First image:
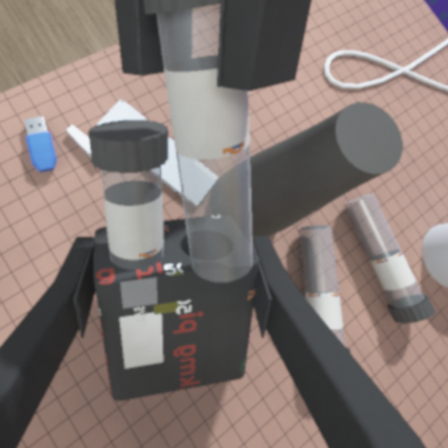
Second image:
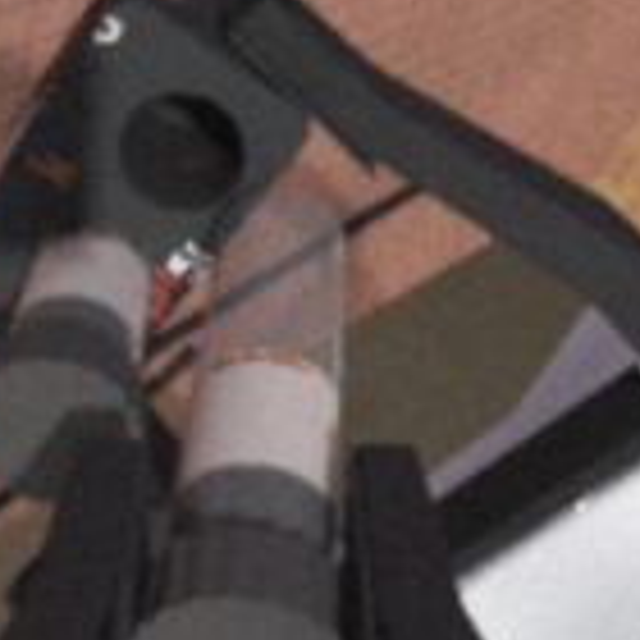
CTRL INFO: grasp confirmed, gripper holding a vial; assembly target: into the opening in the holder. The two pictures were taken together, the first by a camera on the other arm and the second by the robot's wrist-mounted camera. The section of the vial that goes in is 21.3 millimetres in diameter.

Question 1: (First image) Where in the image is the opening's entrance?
(206,244)

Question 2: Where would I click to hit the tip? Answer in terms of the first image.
(221,263)

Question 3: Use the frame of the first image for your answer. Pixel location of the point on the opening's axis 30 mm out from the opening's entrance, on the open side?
(209,177)

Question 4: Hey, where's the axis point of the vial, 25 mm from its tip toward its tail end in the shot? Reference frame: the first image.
(216,202)

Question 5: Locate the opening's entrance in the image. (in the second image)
(181,153)

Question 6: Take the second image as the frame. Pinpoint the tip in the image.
(279,237)

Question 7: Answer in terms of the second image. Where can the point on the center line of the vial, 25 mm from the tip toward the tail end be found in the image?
(271,325)

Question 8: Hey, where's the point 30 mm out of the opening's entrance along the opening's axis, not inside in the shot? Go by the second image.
(170,231)

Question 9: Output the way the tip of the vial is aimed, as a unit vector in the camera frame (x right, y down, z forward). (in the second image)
[0.10, -0.61, 0.79]

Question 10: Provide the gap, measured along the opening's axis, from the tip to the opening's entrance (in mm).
6.2

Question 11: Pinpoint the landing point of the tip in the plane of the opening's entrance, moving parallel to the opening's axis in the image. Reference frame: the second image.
(279,221)

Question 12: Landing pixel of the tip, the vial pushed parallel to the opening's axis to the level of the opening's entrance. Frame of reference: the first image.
(220,277)

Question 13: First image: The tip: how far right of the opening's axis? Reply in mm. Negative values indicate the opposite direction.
6.1

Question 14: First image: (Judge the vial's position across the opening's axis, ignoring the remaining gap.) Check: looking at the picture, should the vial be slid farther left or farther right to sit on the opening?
Farther left

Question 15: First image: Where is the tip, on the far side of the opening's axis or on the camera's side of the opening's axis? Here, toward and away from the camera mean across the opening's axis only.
camera's side

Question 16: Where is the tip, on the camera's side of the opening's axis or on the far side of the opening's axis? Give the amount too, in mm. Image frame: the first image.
20.3 mm to the camera's side

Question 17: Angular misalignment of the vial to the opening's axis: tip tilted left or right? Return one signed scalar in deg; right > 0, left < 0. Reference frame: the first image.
7

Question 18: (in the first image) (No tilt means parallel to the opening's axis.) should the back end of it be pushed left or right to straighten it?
right

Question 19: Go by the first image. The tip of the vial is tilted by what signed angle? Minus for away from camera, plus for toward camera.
-3°

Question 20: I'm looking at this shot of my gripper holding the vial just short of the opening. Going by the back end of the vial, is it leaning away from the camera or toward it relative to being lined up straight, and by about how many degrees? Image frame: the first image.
Toward the camera, 3°
